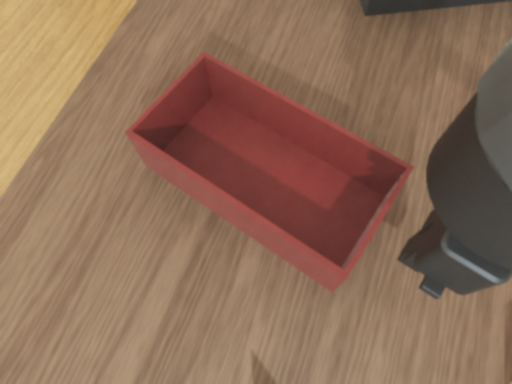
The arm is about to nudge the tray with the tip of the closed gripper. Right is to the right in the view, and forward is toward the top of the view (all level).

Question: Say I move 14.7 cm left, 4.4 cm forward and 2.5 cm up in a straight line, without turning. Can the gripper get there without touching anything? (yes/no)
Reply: no
